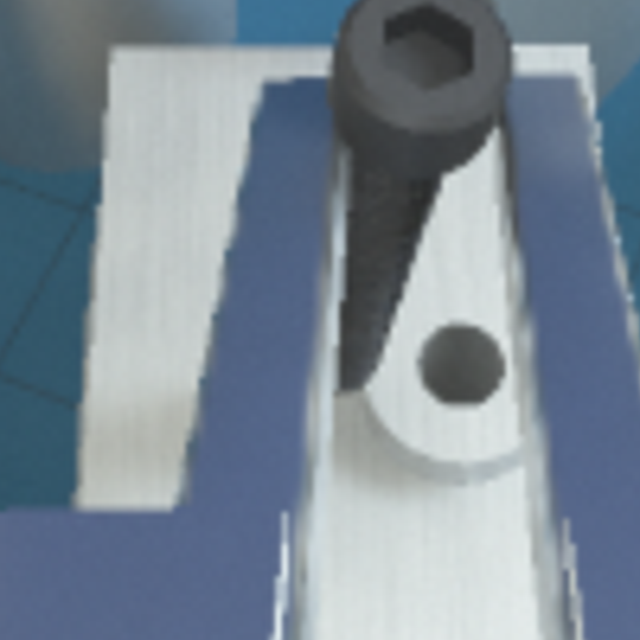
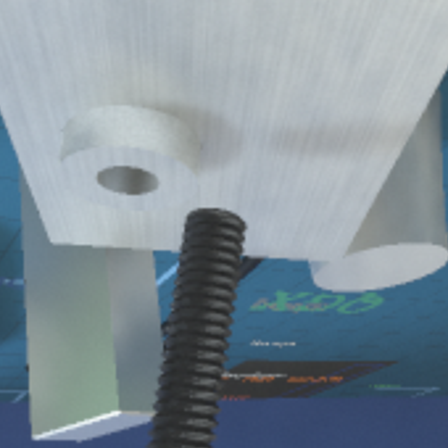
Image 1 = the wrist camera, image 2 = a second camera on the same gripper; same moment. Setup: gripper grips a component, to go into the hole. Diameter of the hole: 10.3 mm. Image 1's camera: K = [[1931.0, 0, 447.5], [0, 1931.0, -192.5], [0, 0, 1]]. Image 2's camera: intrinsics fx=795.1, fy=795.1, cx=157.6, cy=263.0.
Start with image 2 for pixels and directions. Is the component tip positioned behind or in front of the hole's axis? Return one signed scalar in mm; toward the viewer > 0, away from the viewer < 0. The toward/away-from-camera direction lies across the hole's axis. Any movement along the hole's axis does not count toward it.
1.8
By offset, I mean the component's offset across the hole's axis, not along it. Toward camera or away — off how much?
1.8 mm toward the camera.
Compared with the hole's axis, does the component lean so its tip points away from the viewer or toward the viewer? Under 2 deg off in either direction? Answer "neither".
neither
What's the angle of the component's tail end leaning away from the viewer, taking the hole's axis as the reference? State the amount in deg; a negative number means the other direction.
-1
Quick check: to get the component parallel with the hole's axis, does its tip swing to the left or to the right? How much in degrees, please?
5 deg left
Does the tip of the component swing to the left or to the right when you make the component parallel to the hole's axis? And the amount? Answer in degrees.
5 deg left
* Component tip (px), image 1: (336, 354)
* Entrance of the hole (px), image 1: (461, 364)
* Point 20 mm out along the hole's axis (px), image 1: (475, 290)
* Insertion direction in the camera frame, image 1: [-0.07, 0.63, 0.77]
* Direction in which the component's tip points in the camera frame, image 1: [-0.16, 0.61, 0.78]
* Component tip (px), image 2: (216, 220)
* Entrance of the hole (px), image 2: (127, 180)
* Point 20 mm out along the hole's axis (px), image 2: (115, 297)
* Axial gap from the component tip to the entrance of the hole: 6.5 mm
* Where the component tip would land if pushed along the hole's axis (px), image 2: (218, 183)
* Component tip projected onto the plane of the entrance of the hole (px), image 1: (335, 377)
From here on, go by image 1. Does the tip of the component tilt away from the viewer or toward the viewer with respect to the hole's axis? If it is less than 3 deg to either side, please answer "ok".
ok
